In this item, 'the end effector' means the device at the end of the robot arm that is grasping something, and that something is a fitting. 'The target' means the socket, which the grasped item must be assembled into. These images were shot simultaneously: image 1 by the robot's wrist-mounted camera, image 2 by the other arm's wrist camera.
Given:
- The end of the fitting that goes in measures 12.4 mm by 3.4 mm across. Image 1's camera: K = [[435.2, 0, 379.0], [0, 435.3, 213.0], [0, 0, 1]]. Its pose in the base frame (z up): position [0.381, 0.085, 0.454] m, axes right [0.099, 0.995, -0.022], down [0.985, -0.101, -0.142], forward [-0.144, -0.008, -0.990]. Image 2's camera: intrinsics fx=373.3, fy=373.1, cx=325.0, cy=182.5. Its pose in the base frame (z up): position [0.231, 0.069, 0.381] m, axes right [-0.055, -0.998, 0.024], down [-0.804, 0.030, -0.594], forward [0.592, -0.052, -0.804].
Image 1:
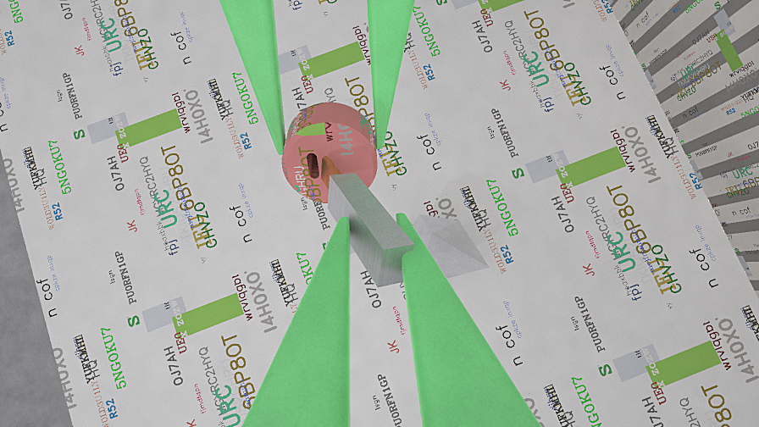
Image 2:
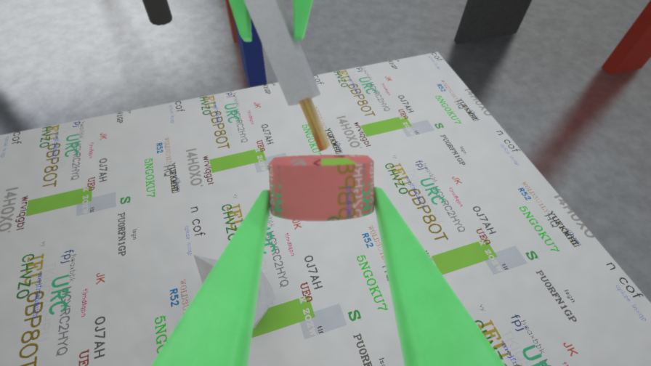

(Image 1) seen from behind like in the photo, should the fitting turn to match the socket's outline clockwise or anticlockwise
anticlockwise
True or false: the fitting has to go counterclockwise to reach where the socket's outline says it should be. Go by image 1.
True.
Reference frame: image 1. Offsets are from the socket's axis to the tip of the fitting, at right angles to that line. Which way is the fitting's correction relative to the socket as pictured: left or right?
Left
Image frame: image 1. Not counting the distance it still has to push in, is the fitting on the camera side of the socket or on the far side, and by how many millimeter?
On the camera side, 1.9 mm.
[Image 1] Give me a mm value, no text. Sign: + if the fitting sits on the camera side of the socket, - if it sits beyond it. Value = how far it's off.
1.9
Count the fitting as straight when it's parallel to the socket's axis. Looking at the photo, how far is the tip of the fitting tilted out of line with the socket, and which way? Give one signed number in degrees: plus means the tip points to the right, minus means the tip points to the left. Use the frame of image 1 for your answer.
-20°
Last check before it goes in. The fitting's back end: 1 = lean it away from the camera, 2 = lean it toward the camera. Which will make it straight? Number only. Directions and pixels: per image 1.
1
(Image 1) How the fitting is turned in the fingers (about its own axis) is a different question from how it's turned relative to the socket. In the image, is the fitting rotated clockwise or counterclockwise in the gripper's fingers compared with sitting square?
clockwise
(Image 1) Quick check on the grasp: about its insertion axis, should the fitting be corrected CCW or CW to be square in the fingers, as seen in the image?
CCW
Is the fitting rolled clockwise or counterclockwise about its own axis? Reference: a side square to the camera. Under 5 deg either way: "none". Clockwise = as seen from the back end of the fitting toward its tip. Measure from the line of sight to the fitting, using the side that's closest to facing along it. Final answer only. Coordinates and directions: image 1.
clockwise
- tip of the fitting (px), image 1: [325, 168]
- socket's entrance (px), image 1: [313, 166]
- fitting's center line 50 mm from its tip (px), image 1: [369, 230]
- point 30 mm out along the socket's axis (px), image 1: [308, 207]
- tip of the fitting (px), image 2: [325, 148]
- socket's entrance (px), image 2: [339, 156]
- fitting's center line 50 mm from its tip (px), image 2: [275, 28]
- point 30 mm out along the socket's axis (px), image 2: [337, 81]
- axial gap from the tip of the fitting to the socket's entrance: 3.5 mm
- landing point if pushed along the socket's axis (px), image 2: [325, 156]
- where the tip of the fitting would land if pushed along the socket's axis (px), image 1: [325, 163]
